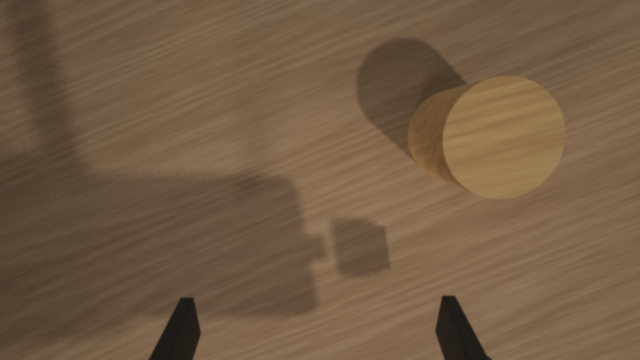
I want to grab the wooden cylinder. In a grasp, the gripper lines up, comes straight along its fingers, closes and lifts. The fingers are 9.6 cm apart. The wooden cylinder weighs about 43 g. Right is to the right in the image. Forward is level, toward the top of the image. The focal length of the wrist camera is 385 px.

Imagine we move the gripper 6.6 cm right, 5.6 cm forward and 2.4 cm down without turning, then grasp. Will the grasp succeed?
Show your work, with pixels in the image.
Open fingertips: (359, 169) and (575, 168)
Their height above the table: 1.5 cm
Way in: clear.
The fingers overlap it by 3.6 cm from their tips.
Width at the pads: 4.0 cm
Once gripped, the pads press on it about 20° from head-on.
Weight: about 43 g
Center of mass: (473, 136)
The pads can hold that.
Answer: Yes

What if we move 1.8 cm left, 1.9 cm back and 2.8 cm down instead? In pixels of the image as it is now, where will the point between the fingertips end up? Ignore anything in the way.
(280, 323)

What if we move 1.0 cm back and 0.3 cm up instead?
(318, 343)
